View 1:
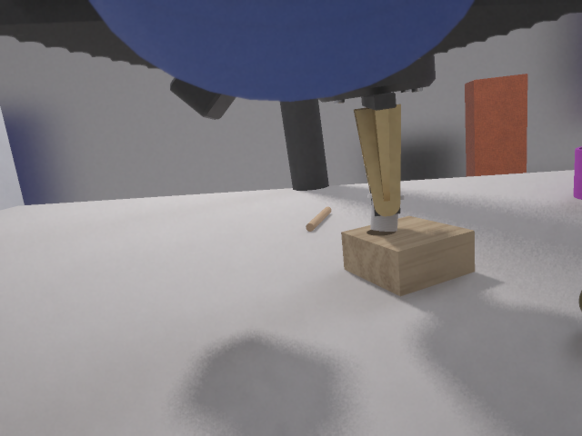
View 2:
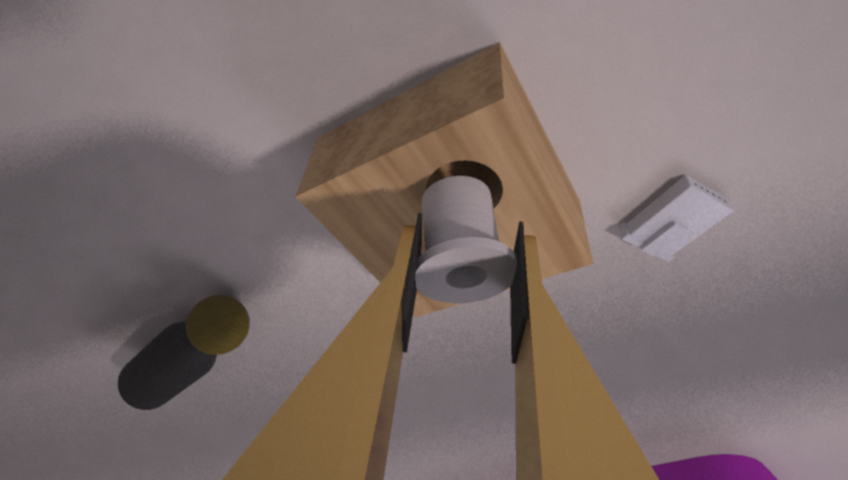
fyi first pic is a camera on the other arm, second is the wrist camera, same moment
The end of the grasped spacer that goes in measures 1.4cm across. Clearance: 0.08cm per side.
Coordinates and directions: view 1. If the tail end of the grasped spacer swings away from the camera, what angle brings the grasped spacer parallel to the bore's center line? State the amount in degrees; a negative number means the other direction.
-8
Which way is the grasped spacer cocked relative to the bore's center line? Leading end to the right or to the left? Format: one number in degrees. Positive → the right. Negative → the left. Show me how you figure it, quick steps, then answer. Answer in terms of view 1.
Leading end at (383, 229)
10 mm back along its center line: (384, 210)
If it were straight, that would be at (382, 211)
The difference has a component of 2.3 px to the right
At about 1.94 px/mm, that's 2.3 / 1.94 = 1.2 mm
Its tail end leans asin(1.2 / 10) = 7° that way, so its leading end points to the left
=> -7
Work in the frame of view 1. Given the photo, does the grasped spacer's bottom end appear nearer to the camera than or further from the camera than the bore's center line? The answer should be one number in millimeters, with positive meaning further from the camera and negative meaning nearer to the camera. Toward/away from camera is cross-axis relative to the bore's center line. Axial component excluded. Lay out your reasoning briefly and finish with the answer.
View 1: leading end at (383, 229), bore at (381, 231)
View 2: leading end at (456, 200), bore at (464, 191)
Let g be the gap along the axis, d the offset away from view 1's camera, and s the offset to the right in view 1
s ≈ 1.3 mm
In view 1 it looks 1.0 mm out along the axis: 0.96 g + 0.27 d = 1.0
In view 2 it looks -1.6 mm across the axis (right is positive): 0.99 d - 0.13 s = -1.6
Solving: g = 1.4 mm, d = -1.4 mm
=> -1.4
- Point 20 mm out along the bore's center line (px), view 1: (378, 194)
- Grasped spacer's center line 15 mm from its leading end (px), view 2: (464, 261)
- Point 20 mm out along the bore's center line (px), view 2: (462, 265)
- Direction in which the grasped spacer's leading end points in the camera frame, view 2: [-0.06, -0.80, 0.59]
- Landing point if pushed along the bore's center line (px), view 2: (456, 195)
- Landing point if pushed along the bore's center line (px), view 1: (383, 232)
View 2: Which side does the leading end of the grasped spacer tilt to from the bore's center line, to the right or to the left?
Left
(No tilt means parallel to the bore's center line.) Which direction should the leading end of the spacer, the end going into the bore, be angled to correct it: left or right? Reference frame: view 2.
right
